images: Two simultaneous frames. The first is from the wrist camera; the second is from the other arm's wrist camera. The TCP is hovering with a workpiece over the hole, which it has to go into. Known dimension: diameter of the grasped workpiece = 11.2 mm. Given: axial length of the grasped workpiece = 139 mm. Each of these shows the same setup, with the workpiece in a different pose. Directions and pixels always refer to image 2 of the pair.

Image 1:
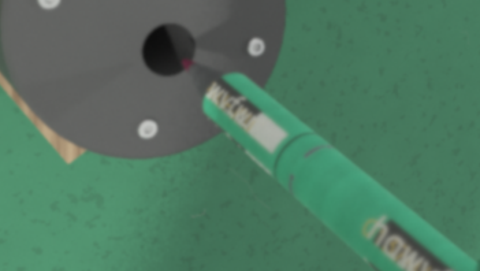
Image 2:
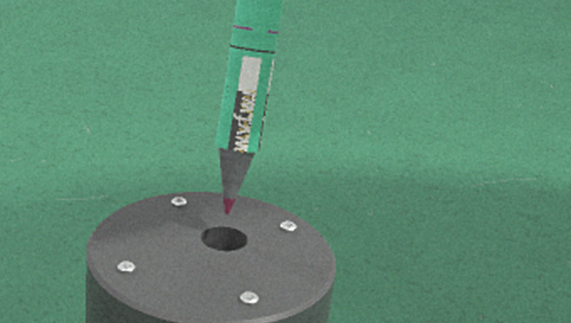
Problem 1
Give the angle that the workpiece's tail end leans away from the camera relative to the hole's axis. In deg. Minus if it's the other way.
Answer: +15.5

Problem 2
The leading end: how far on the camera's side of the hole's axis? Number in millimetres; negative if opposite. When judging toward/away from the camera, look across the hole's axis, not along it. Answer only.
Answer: -1.5

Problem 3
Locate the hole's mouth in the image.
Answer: [224, 238]

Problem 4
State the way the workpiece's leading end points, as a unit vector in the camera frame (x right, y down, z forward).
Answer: [-0.14, 0.97, 0.19]

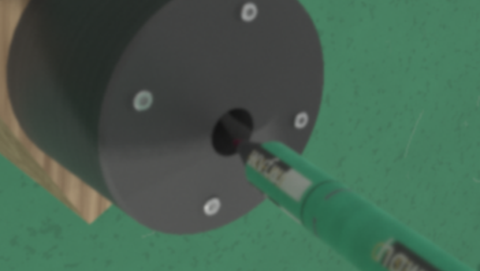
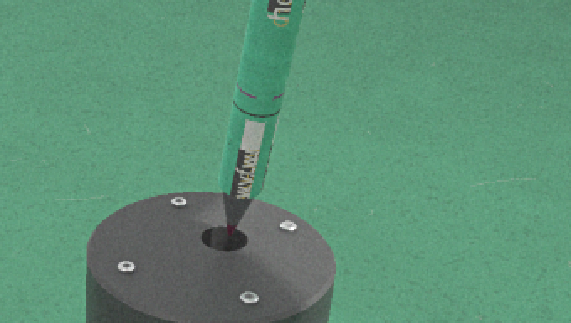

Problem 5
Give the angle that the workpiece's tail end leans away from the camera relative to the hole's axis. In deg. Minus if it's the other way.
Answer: -12.8

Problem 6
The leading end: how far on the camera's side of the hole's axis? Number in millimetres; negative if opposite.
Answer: -2.2

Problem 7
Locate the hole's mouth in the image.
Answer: [224, 238]

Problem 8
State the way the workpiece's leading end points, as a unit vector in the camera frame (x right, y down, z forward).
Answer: [-0.11, 0.77, 0.63]

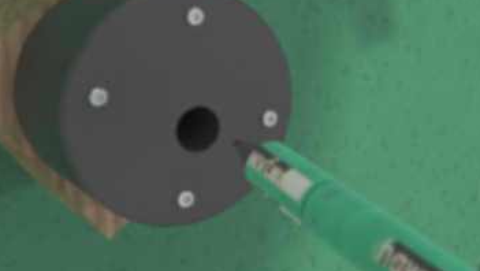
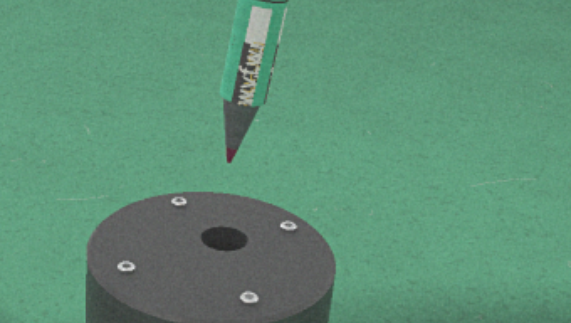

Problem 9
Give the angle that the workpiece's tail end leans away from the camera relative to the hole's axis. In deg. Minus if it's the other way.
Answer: +1.6

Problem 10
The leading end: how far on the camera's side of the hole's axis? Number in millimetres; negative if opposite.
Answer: +1.8

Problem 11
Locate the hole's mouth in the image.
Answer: [224, 238]

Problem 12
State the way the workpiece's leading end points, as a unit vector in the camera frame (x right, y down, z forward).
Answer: [-0.16, 0.89, 0.42]
